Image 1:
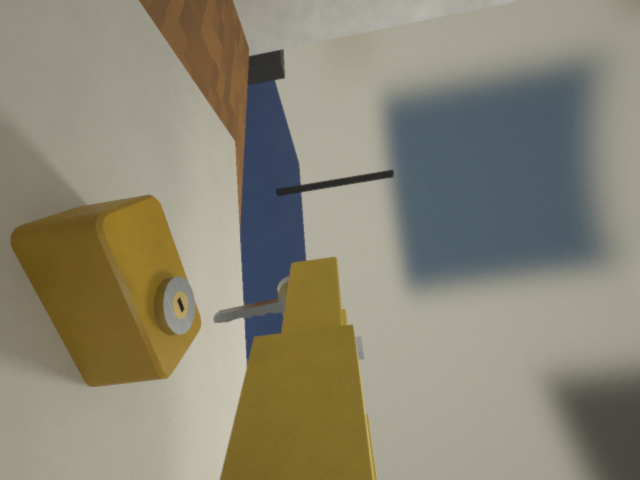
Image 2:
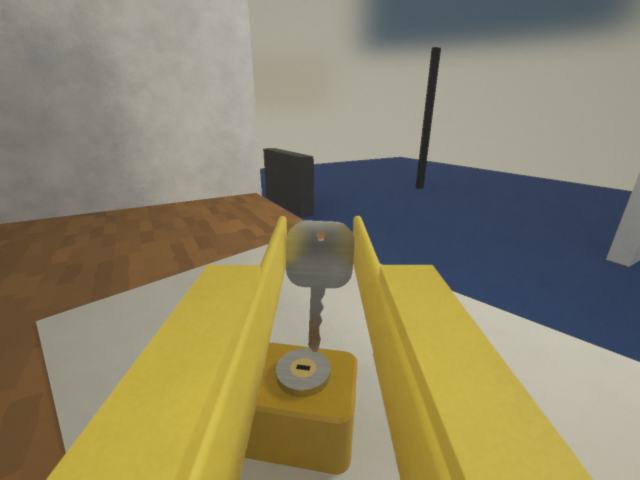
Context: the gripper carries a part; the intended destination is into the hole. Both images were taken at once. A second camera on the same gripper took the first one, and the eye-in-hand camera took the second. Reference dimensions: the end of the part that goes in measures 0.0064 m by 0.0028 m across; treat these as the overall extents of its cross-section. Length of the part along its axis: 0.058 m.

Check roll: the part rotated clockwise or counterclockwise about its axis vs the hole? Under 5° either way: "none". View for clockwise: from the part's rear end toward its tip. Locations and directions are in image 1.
counterclockwise
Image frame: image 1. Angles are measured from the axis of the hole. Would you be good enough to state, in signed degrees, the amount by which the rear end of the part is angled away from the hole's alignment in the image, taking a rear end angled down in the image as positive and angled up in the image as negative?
-4°
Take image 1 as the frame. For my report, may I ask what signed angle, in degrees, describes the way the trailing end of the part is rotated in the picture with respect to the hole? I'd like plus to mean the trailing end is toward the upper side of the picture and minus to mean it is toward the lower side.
+4°
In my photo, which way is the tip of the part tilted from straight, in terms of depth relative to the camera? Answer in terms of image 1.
Toward the camera
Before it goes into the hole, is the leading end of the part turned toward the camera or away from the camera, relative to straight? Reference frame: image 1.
toward
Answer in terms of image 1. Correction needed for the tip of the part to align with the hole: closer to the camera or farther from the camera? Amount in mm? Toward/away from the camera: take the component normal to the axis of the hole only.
0.8 mm farther
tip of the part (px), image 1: [214, 319]
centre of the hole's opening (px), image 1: [180, 304]
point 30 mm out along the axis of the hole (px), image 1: [244, 296]
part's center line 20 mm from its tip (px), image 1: [258, 309]
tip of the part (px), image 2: [315, 350]
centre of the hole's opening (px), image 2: [303, 367]
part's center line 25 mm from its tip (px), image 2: [317, 297]
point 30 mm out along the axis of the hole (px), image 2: [301, 315]
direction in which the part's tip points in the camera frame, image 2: [-0.05, 0.98, 0.21]
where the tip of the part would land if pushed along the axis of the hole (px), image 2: [315, 377]
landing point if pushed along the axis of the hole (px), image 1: [180, 323]
